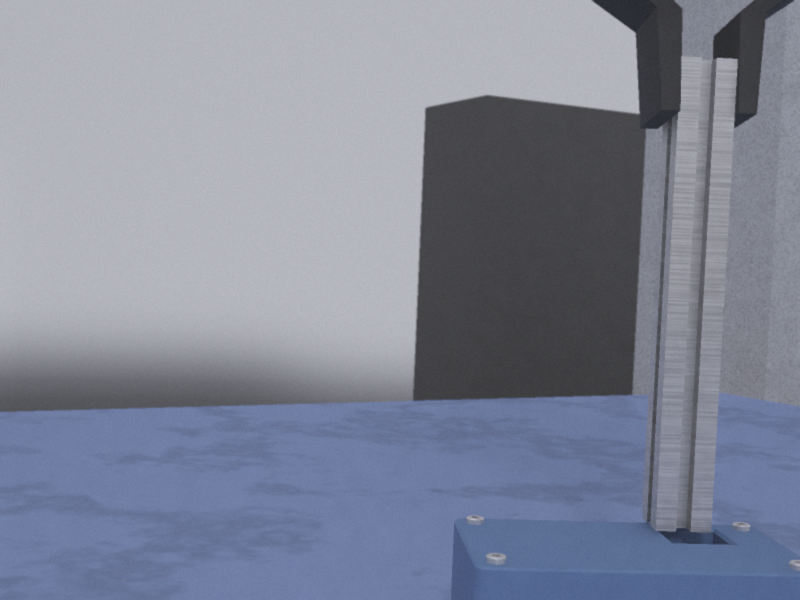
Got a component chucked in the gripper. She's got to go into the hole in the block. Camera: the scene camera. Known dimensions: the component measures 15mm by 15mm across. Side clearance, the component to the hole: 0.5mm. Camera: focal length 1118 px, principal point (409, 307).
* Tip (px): (675, 524)
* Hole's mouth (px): (694, 535)
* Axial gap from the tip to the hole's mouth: 1 mm
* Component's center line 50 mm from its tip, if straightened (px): (685, 342)
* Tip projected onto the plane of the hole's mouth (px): (675, 529)
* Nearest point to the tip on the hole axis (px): (694, 531)

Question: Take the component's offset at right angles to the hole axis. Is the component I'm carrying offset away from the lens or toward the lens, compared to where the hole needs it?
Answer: It's offset away from the lens.

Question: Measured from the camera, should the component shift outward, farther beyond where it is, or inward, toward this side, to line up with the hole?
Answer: Inward

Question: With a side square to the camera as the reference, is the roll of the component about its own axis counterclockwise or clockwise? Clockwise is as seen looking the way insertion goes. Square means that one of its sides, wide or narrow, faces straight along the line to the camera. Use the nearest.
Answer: Counterclockwise

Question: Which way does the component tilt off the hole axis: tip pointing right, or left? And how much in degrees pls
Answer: 0°
